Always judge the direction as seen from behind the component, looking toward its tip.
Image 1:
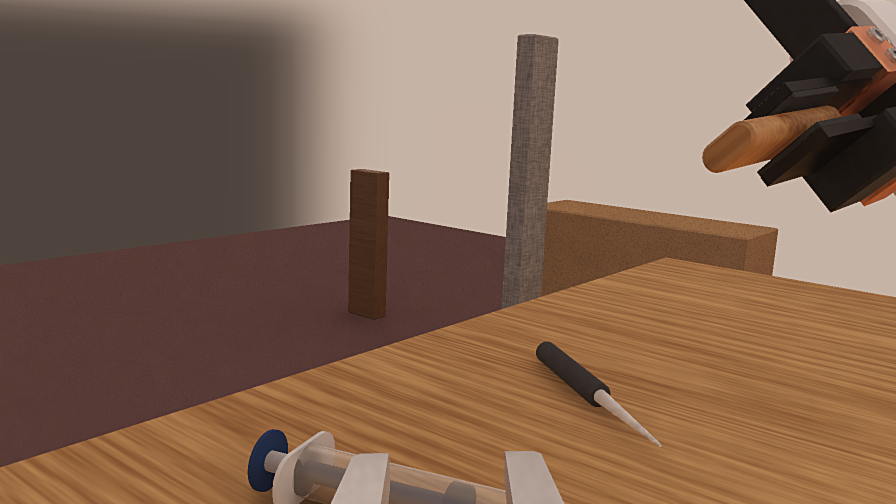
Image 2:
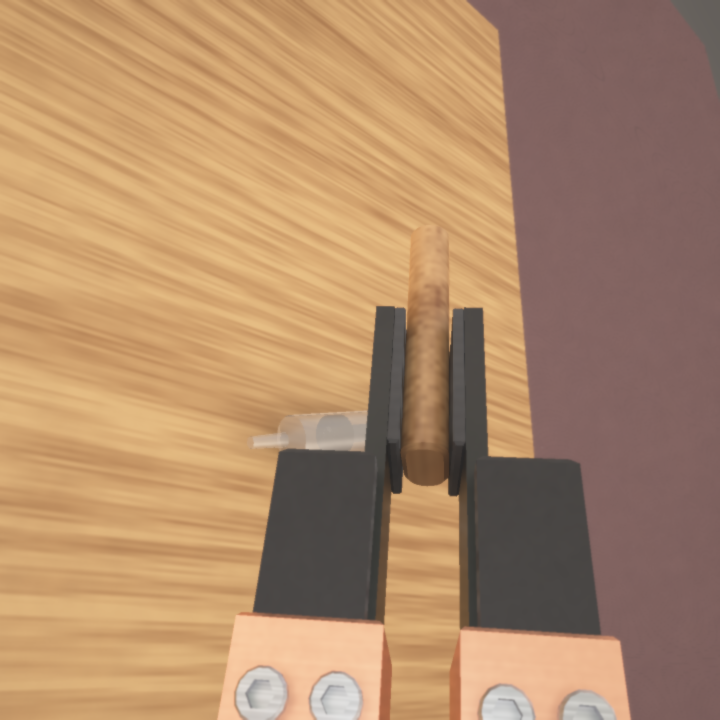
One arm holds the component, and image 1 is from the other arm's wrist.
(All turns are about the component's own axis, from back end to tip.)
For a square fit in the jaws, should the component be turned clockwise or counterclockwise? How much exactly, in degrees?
clockwise, 3 degrees
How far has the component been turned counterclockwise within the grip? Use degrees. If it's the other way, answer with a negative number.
3
